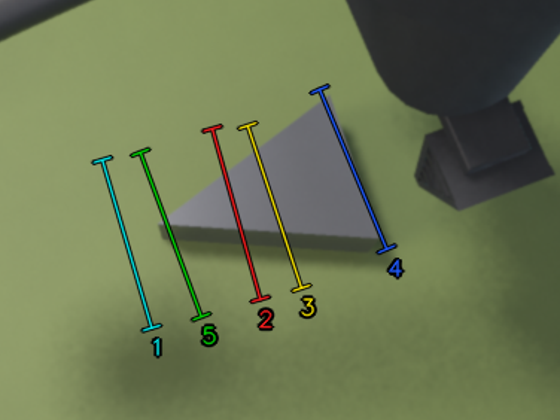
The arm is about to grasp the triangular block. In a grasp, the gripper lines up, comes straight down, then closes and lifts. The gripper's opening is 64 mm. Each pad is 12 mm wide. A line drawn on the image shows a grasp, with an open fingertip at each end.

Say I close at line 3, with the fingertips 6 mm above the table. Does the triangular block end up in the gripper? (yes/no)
yes
